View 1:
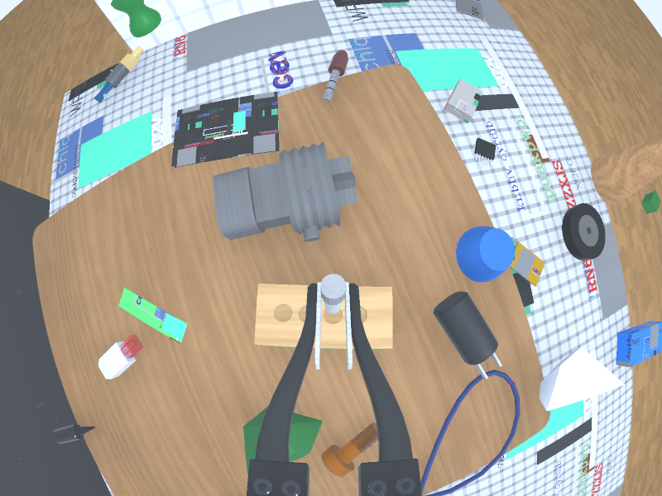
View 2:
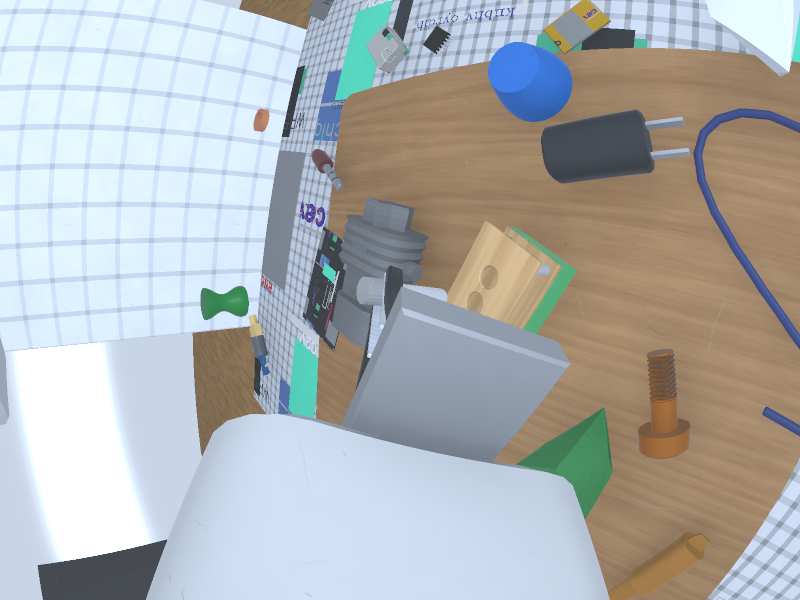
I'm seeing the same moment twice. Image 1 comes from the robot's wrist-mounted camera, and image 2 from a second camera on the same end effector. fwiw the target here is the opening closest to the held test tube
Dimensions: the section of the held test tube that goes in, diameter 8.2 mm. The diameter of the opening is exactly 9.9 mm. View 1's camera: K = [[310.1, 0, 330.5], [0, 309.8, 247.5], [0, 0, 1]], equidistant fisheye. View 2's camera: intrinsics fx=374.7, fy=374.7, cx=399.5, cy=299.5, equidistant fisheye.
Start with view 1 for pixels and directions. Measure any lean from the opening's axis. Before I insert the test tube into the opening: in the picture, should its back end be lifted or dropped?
Dropped
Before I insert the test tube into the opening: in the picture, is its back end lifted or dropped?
Lifted
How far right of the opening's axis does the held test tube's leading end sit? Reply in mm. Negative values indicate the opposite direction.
0
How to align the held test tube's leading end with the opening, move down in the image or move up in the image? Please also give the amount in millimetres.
Down, 3 mm
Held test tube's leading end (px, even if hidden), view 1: (332, 305)
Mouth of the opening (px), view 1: (332, 314)
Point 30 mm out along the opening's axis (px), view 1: (333, 309)
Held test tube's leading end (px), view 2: (441, 298)
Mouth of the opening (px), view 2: (473, 303)
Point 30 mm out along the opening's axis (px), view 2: (423, 301)
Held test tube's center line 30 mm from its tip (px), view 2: (379, 292)
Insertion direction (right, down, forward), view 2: [0.80, 0.02, 0.61]
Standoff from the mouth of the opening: 18 mm
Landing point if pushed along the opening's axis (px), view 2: (469, 299)
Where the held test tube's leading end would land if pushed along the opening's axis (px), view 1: (332, 309)
